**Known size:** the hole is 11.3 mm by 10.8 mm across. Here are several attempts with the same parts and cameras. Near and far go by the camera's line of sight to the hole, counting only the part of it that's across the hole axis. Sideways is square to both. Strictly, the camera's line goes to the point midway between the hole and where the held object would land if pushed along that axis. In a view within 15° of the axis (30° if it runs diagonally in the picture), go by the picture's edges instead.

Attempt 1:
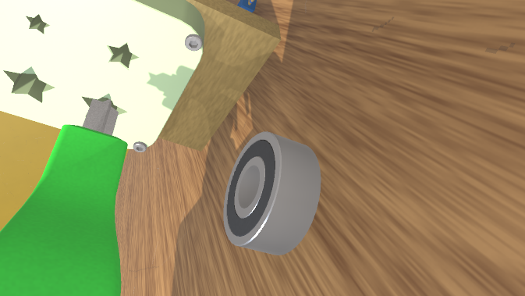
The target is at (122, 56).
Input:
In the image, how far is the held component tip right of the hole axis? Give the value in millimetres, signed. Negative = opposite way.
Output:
-0.6
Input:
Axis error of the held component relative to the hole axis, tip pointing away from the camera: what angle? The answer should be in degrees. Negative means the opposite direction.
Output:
7.5

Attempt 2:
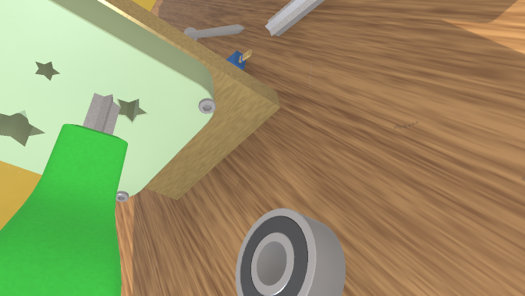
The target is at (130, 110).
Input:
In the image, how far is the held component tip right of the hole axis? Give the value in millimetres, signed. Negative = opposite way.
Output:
-8.3
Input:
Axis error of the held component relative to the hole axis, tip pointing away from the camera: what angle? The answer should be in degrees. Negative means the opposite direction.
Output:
-2.8

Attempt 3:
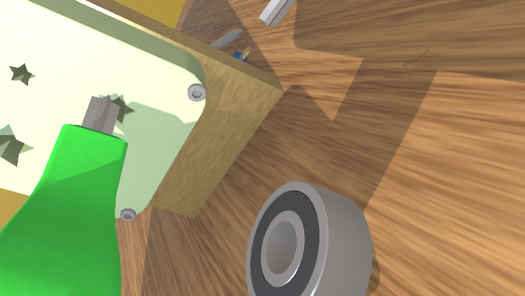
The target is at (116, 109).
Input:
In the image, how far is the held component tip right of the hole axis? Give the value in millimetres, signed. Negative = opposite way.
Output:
-3.9
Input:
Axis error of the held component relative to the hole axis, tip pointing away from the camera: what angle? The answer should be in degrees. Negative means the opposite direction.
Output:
-10.5

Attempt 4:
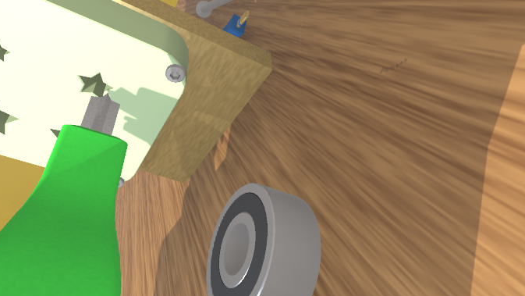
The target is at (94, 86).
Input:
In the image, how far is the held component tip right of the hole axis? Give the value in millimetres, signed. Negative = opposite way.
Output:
4.5
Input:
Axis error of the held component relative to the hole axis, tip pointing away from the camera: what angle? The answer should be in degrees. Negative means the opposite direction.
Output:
0.0

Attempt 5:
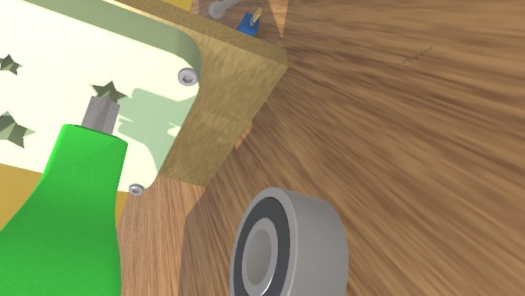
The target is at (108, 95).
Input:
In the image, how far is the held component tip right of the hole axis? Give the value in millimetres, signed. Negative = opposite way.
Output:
-0.1
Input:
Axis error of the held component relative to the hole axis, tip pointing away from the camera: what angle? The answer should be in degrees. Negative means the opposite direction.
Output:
0.0

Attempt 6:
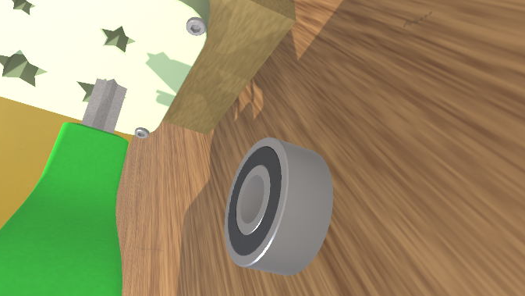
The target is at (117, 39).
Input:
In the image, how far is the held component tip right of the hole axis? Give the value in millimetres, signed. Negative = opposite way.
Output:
2.4
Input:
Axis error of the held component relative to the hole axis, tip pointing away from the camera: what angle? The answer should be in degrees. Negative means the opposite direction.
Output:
-13.2

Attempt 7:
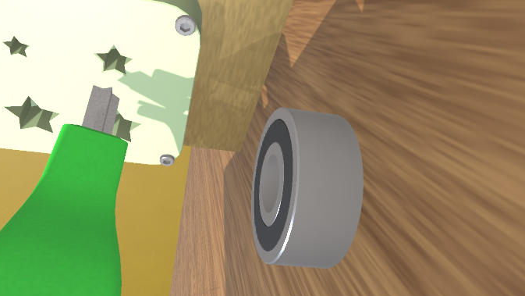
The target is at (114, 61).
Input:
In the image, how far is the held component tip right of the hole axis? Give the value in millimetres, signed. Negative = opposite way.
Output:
0.0
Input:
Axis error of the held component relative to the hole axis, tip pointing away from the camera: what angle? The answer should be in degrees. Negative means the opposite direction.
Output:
-8.9

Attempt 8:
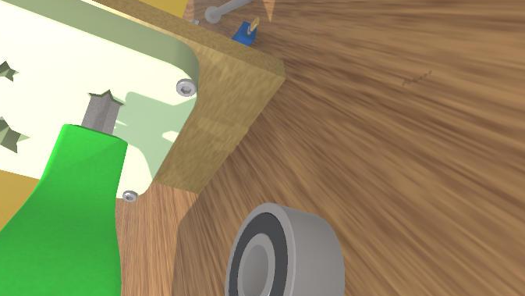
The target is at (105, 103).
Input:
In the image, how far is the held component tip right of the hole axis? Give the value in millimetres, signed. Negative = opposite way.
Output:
0.0
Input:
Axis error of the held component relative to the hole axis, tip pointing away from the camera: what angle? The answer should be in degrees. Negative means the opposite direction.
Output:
0.0
